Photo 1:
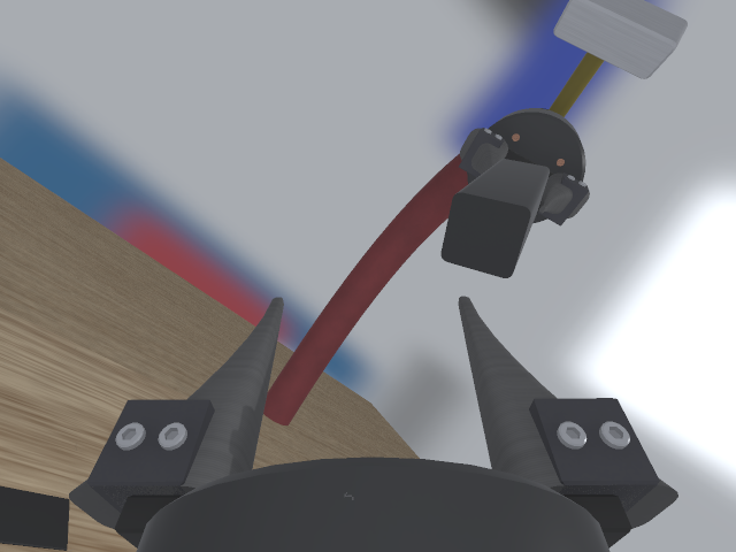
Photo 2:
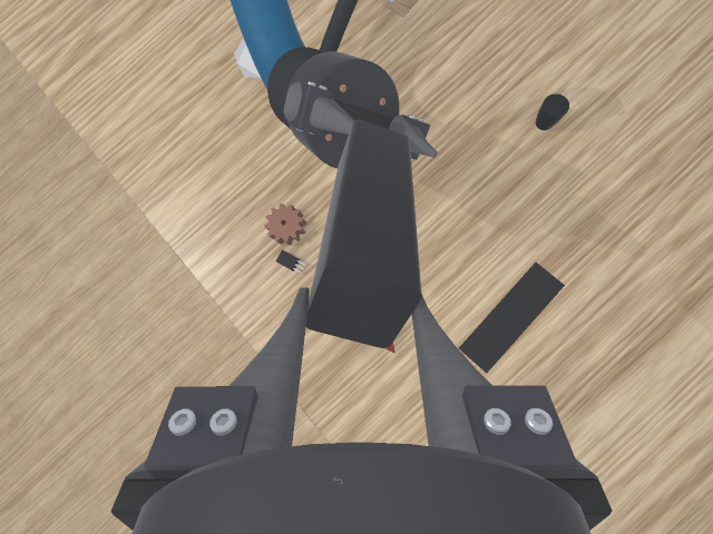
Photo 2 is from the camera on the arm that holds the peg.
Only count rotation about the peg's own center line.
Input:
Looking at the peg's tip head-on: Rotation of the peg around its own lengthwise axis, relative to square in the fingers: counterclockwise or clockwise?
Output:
Counterclockwise
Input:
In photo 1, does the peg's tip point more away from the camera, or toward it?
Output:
Toward
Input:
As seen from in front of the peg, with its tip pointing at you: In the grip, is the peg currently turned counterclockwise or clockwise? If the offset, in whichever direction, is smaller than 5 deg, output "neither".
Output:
Counterclockwise
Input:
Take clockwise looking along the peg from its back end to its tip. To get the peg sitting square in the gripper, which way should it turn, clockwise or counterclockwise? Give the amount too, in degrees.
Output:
Counterclockwise, 19 deg
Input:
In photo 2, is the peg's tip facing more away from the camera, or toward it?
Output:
Away
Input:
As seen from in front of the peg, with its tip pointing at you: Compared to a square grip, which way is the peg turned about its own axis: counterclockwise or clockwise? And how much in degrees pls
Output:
Counterclockwise, 19 deg
